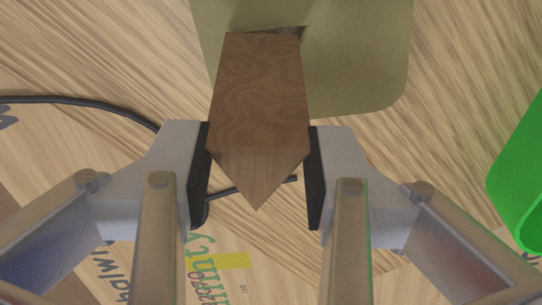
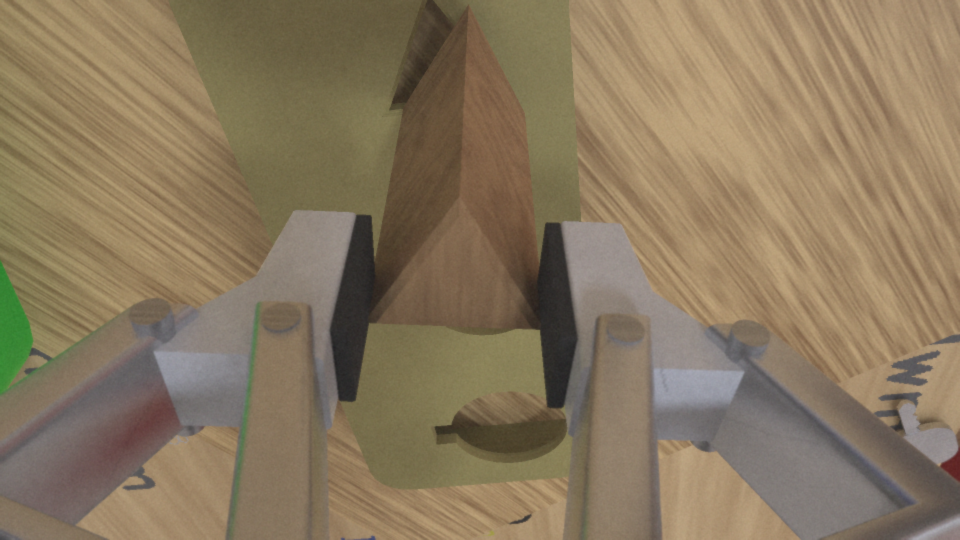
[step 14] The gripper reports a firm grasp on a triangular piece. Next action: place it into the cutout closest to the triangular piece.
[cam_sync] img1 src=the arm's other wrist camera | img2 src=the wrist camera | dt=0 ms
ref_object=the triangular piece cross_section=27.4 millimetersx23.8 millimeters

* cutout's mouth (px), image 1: (274, 50)
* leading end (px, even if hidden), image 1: (261, 51)
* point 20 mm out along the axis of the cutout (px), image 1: (274, 75)
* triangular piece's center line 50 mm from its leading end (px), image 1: (258, 126)
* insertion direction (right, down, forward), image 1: [0.00, -0.65, 0.76]
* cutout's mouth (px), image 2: (442, 71)
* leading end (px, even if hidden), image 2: (465, 74)
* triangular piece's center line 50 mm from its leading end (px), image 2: (459, 207)
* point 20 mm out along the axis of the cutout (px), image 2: (438, 114)
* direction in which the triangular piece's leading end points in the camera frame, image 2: [0.00, -0.66, 0.76]
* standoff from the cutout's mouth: 0.001 m
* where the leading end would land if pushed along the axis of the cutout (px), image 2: (465, 72)
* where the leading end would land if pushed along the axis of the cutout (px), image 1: (261, 50)

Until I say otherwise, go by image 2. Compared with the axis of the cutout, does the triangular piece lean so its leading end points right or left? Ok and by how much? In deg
0 degrees

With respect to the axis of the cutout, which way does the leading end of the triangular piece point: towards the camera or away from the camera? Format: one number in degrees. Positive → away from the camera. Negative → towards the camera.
0

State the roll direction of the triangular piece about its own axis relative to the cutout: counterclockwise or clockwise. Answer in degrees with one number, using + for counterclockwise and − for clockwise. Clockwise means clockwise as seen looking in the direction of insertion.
-11

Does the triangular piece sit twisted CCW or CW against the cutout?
It sits twisted 11° CW.

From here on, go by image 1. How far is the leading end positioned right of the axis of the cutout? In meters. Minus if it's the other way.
-0.005

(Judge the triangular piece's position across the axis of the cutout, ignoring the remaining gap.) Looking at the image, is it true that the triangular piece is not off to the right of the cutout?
Yes
